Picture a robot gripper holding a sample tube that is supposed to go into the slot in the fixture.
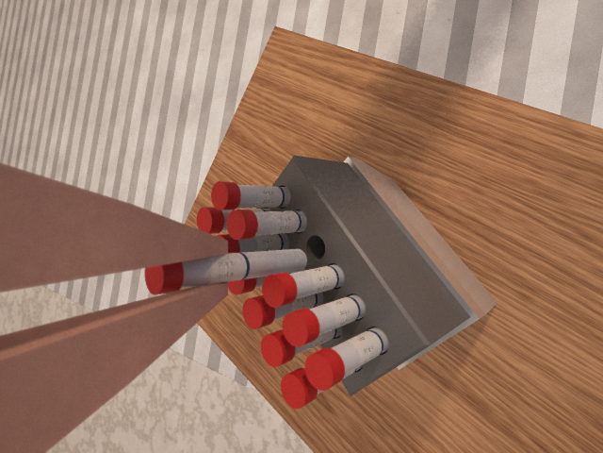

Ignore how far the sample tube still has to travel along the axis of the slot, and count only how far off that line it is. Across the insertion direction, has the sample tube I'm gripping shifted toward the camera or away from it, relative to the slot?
It has shifted away from the camera.

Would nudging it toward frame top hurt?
No

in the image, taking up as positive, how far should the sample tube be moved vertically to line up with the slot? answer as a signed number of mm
+4.9 mm

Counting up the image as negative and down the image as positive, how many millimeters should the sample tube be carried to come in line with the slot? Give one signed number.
-4.9 mm

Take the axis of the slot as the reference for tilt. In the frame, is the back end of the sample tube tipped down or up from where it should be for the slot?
up

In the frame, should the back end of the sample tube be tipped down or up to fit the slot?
down

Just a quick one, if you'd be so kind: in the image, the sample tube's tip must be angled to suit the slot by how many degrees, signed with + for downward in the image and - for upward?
-2°
